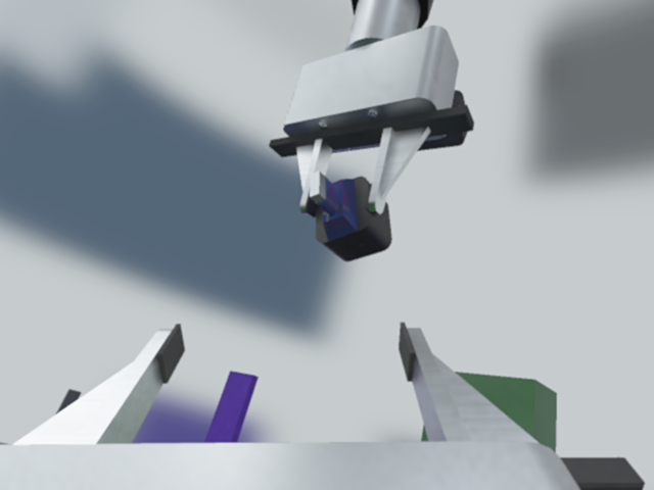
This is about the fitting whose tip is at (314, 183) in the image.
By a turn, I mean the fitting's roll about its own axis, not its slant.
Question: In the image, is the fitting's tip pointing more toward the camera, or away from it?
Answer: toward

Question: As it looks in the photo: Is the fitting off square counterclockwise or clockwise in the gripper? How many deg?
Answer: counterclockwise, 19.0 degrees
